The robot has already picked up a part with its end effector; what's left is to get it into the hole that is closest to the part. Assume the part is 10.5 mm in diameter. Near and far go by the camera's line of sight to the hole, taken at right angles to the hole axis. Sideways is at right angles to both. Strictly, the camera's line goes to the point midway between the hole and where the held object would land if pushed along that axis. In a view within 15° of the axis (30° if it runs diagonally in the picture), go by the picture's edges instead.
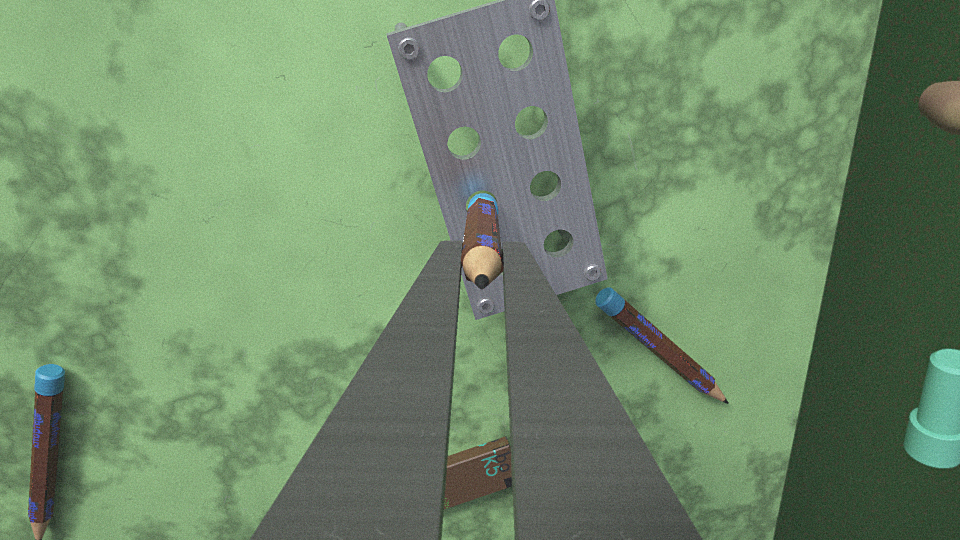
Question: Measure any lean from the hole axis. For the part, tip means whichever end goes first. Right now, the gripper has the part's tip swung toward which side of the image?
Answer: Right
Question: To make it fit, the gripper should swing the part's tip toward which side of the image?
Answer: Left
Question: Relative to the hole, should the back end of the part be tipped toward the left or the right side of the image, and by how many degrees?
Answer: Toward the right side, 3.8 degrees
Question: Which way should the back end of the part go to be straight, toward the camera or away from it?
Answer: Away from the camera, by 15.6°.
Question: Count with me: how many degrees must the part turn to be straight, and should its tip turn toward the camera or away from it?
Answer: 15.6 degrees, toward the camera.
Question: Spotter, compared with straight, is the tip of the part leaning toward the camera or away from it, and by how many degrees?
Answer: Away from the camera, 15.6°
